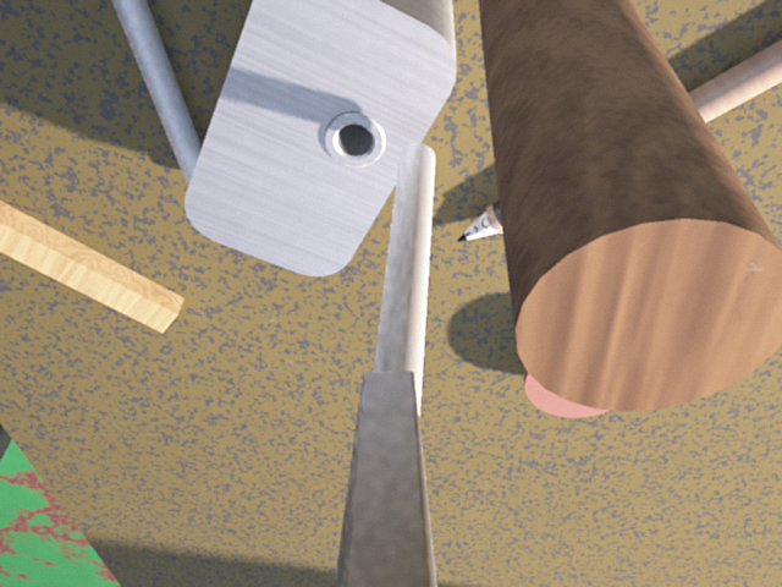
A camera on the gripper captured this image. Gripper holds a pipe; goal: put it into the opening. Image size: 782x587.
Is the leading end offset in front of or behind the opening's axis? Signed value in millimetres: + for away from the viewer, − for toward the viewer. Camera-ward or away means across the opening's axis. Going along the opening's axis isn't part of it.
-2.3

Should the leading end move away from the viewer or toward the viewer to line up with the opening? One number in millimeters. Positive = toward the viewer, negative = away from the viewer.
-2.3

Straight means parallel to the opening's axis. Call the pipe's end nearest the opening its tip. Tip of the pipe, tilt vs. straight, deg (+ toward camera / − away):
4.0°

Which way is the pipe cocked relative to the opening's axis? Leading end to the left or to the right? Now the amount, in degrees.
2.0° right

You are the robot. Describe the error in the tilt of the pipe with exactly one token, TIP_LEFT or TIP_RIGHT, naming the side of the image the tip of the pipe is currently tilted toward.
TIP_RIGHT

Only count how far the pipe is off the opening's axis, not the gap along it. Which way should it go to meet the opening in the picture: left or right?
Left
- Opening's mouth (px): [354, 141]
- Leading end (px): [417, 157]
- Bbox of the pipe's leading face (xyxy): [399, 142, 434, 172]
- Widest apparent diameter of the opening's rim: 37 px
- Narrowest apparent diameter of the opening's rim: 32 px
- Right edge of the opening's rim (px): [372, 143]
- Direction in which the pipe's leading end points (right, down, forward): [0.08, -0.73, 0.68]
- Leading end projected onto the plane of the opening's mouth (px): [417, 139]
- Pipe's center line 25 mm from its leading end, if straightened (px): [415, 223]
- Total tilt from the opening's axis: 4.4°
